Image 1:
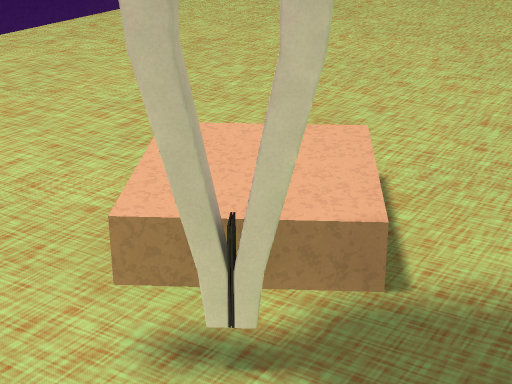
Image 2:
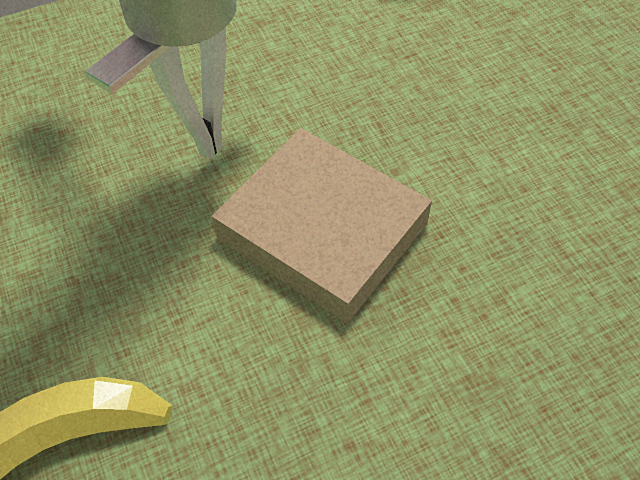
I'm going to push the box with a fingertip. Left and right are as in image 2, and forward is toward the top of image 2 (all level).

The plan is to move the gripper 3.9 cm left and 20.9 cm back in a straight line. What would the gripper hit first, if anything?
The banana
